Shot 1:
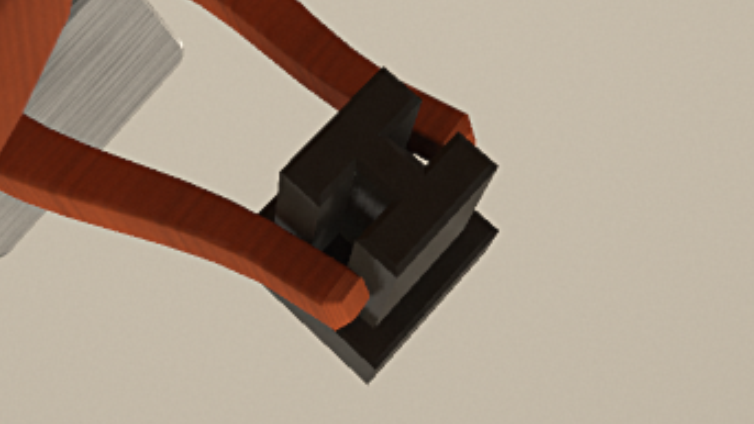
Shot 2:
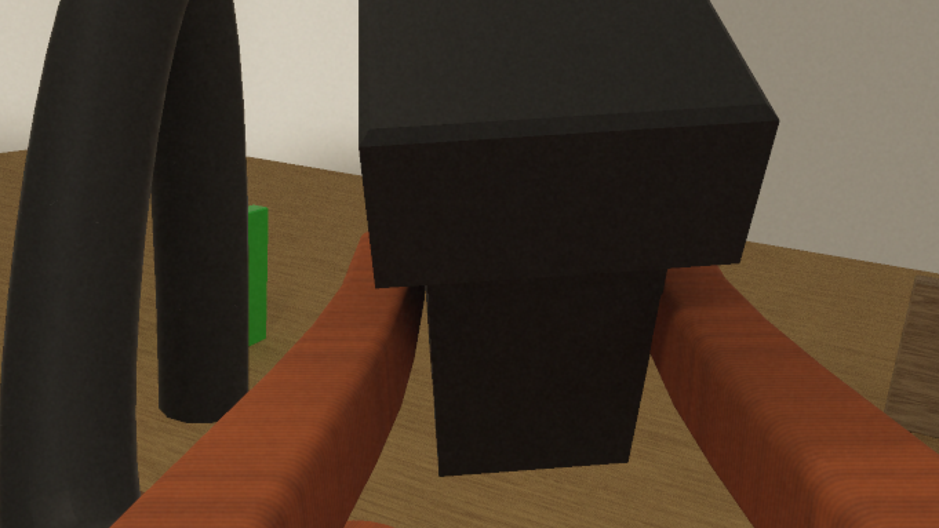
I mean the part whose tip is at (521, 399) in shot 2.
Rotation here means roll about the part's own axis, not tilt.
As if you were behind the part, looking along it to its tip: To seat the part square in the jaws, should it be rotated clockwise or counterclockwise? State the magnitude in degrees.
clockwise, 5.7 degrees
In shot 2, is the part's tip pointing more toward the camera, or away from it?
away
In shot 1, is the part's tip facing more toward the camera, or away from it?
toward
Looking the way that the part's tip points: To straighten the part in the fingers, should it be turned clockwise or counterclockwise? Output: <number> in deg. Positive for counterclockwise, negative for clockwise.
-5.7
